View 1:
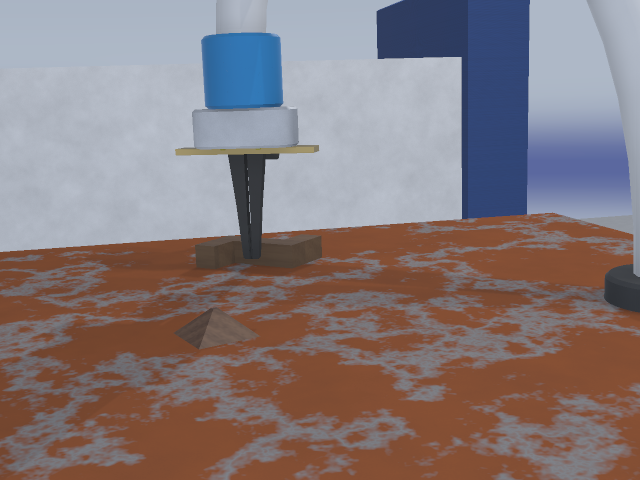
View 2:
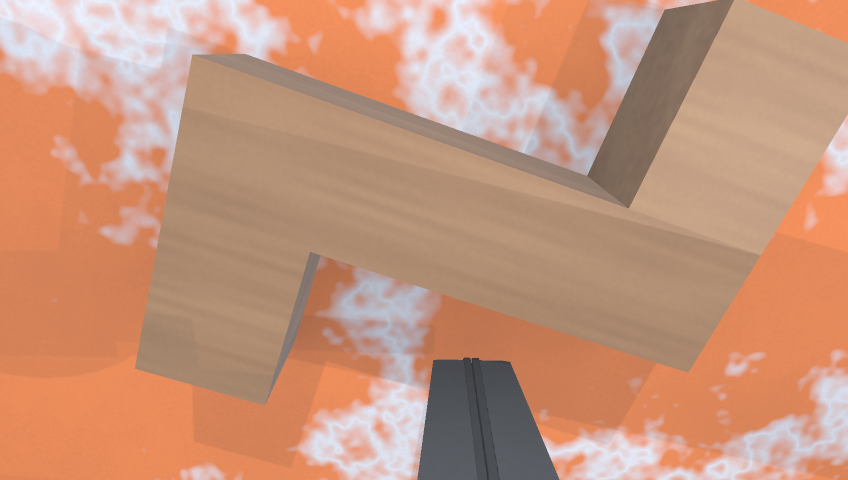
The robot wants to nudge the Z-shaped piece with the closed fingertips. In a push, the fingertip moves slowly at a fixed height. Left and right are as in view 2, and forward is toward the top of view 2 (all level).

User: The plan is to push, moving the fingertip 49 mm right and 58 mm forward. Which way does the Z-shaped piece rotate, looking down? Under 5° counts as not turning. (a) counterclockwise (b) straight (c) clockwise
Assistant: a

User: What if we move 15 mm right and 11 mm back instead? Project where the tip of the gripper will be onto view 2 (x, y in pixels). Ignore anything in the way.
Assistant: (538, 417)
